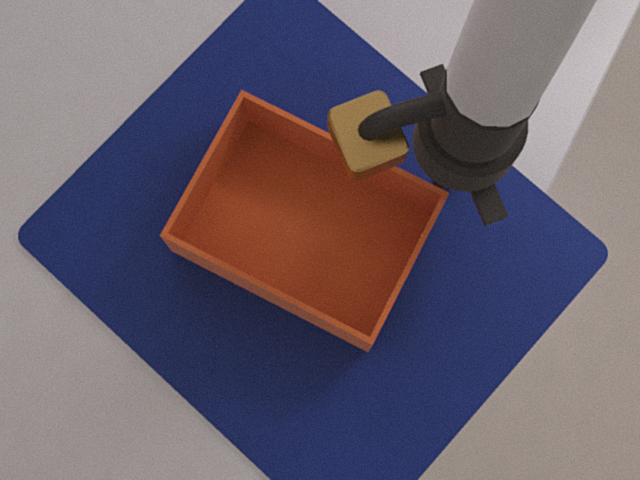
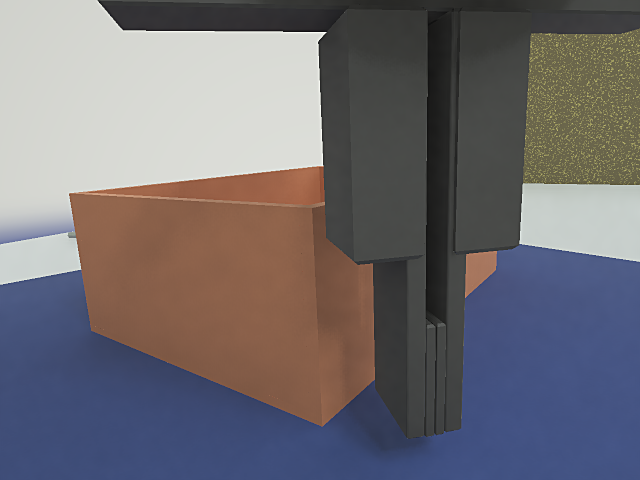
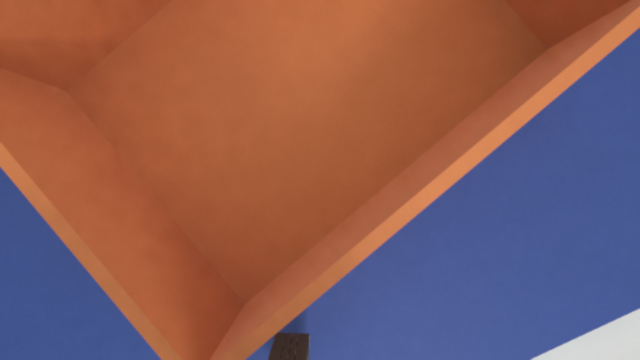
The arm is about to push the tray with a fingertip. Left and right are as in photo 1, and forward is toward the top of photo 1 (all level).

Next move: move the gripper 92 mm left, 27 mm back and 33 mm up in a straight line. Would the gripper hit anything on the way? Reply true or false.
true
